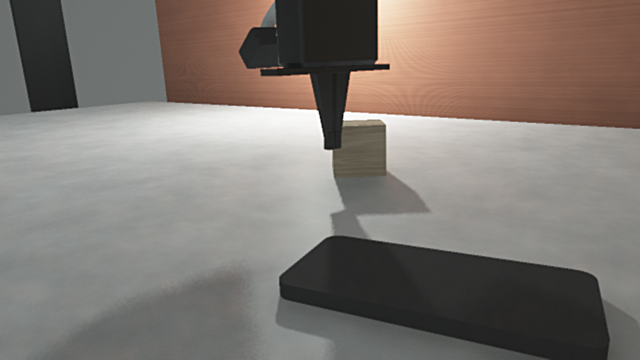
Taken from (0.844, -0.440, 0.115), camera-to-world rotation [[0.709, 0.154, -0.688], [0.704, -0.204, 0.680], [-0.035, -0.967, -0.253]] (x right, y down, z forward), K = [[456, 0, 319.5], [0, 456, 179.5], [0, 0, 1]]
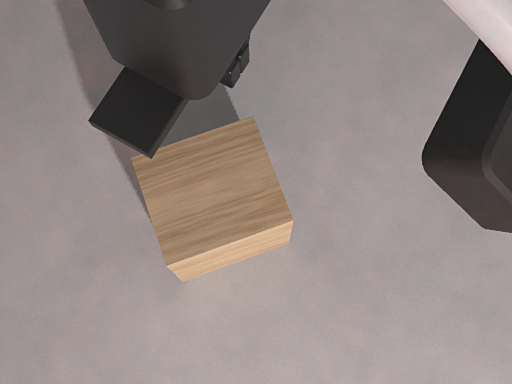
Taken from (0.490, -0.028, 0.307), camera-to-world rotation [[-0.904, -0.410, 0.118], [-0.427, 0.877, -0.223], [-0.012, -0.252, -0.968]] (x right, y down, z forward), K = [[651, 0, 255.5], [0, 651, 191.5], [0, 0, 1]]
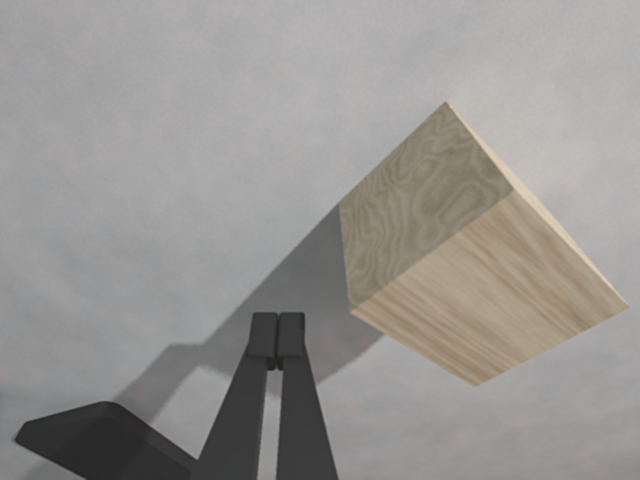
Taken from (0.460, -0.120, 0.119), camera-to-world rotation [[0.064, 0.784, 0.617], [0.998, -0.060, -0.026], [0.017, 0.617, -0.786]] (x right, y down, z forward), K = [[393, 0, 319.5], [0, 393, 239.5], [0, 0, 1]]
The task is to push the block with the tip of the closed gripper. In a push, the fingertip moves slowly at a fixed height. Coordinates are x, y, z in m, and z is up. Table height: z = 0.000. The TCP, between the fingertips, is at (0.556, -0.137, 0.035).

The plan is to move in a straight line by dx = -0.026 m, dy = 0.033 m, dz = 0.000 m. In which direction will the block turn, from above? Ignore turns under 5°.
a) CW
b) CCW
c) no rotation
a

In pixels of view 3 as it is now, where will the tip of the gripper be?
(385, 250)
